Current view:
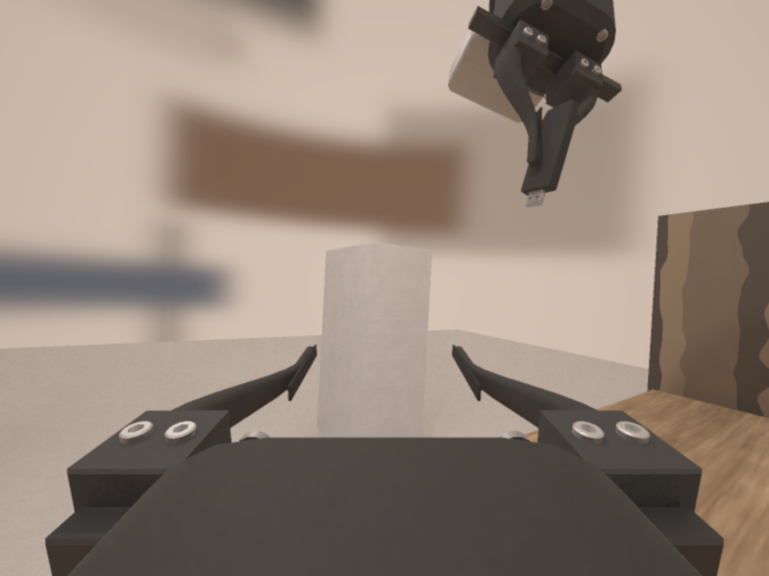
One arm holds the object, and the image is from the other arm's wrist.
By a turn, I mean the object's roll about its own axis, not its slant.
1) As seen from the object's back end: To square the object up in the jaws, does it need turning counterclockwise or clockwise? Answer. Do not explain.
Clockwise
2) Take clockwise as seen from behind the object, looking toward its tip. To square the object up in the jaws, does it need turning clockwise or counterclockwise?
Clockwise
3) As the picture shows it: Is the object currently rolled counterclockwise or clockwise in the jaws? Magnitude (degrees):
15 deg clockwise
